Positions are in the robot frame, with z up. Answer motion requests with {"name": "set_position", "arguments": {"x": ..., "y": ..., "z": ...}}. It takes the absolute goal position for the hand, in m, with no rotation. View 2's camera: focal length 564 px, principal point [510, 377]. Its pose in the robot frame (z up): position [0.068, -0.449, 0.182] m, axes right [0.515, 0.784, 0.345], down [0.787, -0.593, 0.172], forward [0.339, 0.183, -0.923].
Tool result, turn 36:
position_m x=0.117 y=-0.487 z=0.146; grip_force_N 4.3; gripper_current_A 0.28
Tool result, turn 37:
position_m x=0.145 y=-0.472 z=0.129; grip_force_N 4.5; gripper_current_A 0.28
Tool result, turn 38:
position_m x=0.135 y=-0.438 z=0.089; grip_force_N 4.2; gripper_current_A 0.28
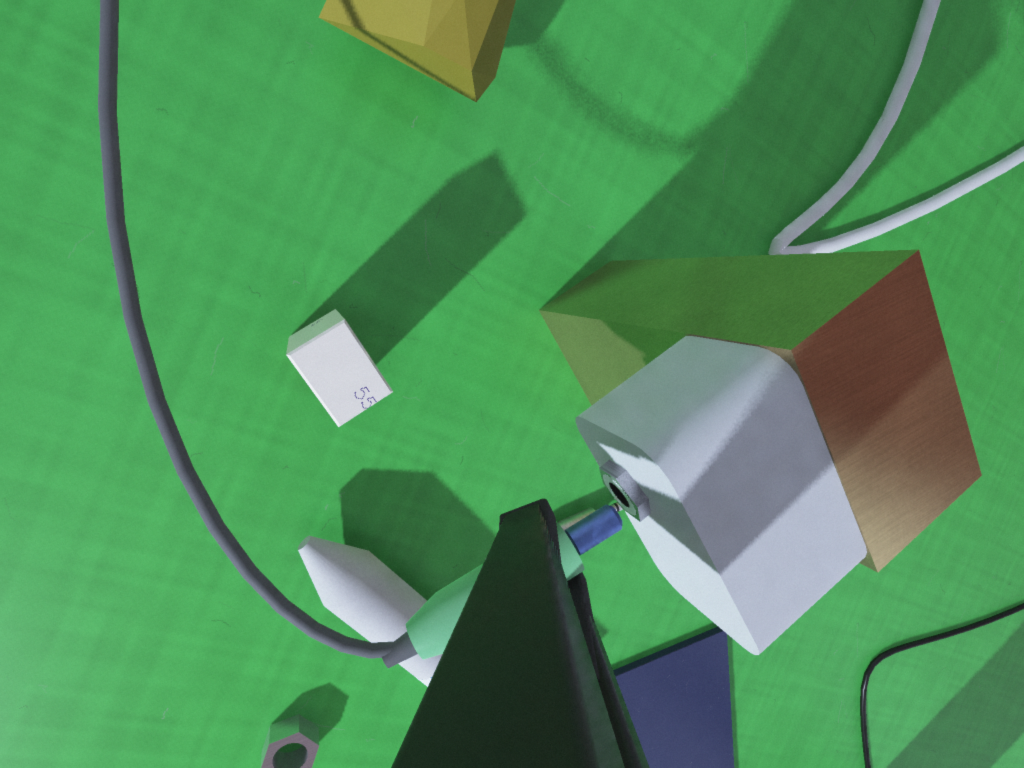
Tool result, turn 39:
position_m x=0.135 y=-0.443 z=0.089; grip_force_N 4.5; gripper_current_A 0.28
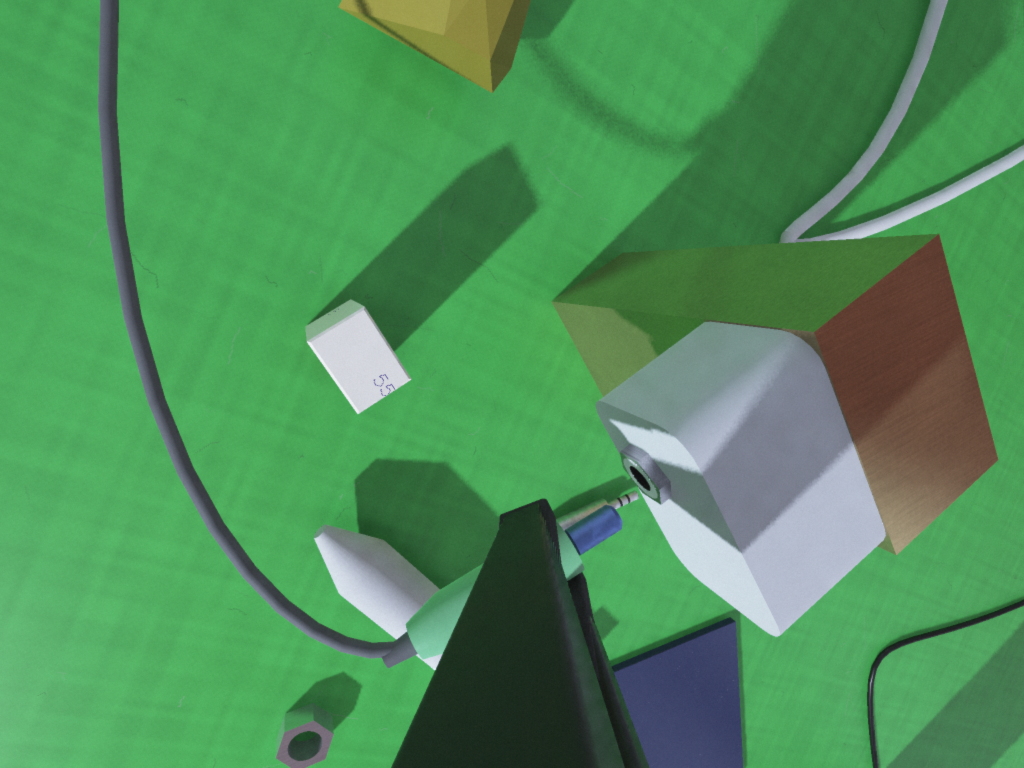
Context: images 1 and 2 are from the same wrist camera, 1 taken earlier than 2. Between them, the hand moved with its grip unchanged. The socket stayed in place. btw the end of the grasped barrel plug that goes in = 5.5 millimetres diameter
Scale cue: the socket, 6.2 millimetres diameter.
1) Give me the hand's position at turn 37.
x=0.145 y=-0.472 z=0.129
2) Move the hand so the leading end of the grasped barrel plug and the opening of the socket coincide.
{"name": "set_position", "arguments": {"x": 0.135, "y": -0.434, "z": 0.084}}
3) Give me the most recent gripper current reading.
0.28 A
